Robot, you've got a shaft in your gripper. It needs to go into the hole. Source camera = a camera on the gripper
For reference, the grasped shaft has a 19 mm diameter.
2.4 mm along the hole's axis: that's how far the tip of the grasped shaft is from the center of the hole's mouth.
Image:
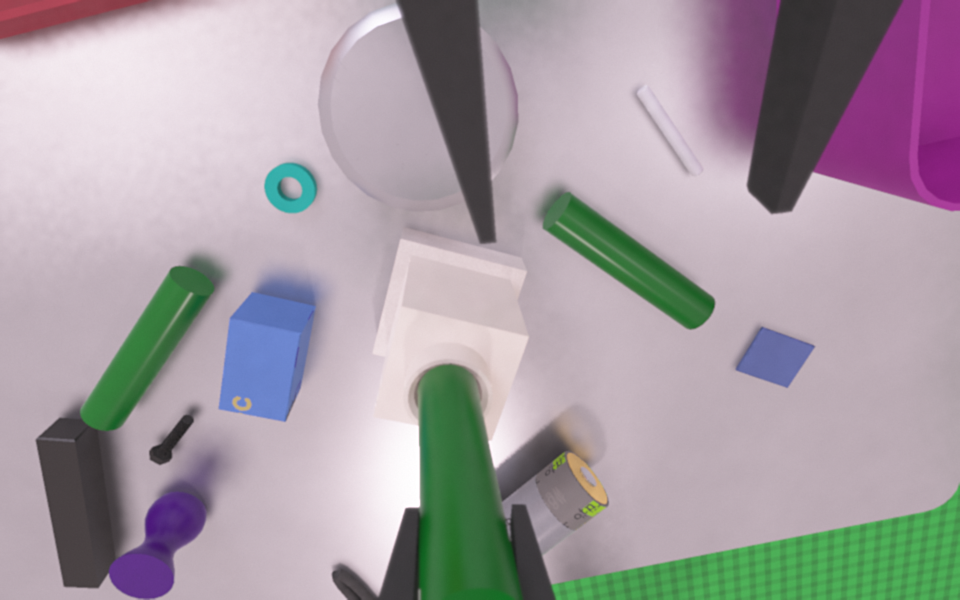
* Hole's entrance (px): (448, 398)
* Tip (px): (447, 391)
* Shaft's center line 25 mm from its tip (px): (452, 436)
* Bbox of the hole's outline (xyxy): [413, 368, 482, 427]
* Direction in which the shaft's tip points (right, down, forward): [-0.11, -0.35, 0.93]
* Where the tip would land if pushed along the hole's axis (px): (447, 387)
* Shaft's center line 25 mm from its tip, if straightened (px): (448, 439)
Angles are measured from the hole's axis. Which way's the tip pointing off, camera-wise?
Away from the camera.
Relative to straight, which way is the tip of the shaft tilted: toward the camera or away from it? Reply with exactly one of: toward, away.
away
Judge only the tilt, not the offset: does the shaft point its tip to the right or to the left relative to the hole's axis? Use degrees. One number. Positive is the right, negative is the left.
-3
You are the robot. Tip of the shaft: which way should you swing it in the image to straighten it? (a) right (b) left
a
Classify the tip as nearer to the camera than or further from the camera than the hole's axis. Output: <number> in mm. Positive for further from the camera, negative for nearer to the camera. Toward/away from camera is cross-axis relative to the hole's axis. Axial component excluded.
-4
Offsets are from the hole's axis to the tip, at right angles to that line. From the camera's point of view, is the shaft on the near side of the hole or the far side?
The near side.
